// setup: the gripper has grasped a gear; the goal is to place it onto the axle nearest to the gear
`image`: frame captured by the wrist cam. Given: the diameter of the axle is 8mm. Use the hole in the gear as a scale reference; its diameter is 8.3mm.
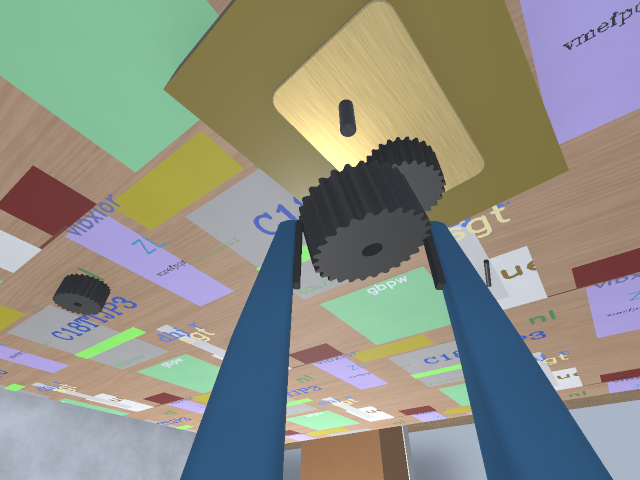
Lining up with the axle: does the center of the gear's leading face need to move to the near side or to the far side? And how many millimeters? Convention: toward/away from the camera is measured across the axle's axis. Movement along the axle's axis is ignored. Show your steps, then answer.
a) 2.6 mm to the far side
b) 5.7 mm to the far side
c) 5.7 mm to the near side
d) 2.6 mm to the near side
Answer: Leading end at (353, 204), axle at (348, 130)
Gap along the axis ≈ 46.5 mm
Pushed straight on, it lands at (347, 141)
Its miss has a component of 10.1 px to the far side
Scale that way ≈ 1.77 px/mm
Offset = 10.1 / 1.77 = 5.7 mm
Answer: c
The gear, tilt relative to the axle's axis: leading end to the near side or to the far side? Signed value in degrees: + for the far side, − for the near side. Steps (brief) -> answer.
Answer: Leading end at (353, 204)
20 mm back along its center line: (369, 242)
If it were straight, that would be at (356, 240)
The difference has a component of 4.4 px to the far side
At about 1.72 px/mm, that's 4.4 / 1.72 = 2.6 mm
Its back end leans asin(2.6 / 20) = 7° that way, so its leading end points to the near side
Answer: -7
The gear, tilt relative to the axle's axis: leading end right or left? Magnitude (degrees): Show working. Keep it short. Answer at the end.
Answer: Leading end at (353, 204)
20 mm back along its center line: (369, 242)
If it were straight, that would be at (356, 240)
The difference has a component of 12.5 px right
At about 2.67 px/mm, that's 12.5 / 2.67 = 4.7 mm
Its back end leans asin(4.7 / 20) = 14° that way, so its leading end points left
Answer: 14° left
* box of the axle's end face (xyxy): [341, 124, 355, 136]
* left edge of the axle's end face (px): (341, 131)
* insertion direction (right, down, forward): [0.00, -0.75, 0.66]
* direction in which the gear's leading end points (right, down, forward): [-0.25, -0.79, 0.56]
